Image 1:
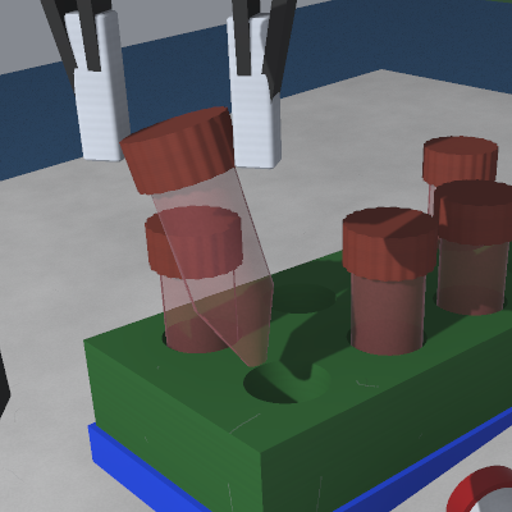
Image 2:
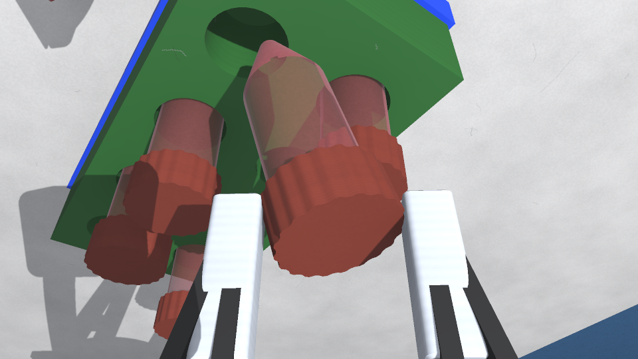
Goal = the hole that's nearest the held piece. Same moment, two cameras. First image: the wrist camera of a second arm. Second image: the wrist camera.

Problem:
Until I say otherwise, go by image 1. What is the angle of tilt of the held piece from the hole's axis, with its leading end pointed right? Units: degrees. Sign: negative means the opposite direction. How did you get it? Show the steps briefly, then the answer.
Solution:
Leading end at (257, 361)
50 mm back along its center line: (192, 177)
If it were straight, that would be at (247, 172)
The difference has a component of 56.6 px left
At about 4.28 px/mm, that's 56.6 / 4.28 = 13.2 mm
Its back end leans asin(13.2 / 50) = 15° that way, so its leading end points right
Final answer: 15

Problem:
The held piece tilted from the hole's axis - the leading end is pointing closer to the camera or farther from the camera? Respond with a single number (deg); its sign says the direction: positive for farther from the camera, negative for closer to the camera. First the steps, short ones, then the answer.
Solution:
If it were straight, the held piece would be seen about 62° from end-on
It's seen about 67° from end-on
Its back end leans 67 - 62 = 5° farther from the camera, so its leading end points closer to the camera
Final answer: -5

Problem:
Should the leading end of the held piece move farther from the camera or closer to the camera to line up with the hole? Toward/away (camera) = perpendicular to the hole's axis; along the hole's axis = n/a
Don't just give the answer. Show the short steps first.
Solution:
Image 1: leading end at (257, 361), hole at (287, 381)
Image 2: leading end at (269, 48), hole at (247, 45)
Let g be the gap along the axis, d the offset away from image 1's camera, and s the offset to the right in image 1
s ≈ -7.8 mm
In image 1 it looks 5.2 mm out along the axis: 0.87 g + 0.49 d + 0.01 s = 5.2
In image 2 it looks 5.9 mm across the axis (right is positive): 0.49 d - 0.87 s = 5.9
Solving: g = 7.1 mm, d = -1.8 mm
Final answer: Farther

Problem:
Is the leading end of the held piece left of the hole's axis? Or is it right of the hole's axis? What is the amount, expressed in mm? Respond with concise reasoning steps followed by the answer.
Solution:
Leading end at (257, 361), hole at (287, 381)
Gap along the axis ≈ 7.2 mm
Pushed straight in, it lands at (258, 385)
Its miss has a component of 29.6 px left
Scale that way ≈ 3.79 px/mm
Offset = 29.6 / 3.79 = 7.8 mm
Final answer: Left, 7.8 mm
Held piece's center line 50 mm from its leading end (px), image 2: (321, 188)
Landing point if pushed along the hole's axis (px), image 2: (270, 32)

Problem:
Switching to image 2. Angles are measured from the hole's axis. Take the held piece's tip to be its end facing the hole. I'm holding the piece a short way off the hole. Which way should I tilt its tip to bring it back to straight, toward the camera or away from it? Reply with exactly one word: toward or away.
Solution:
toward

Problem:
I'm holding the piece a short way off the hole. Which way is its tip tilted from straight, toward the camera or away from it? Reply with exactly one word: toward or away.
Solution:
away
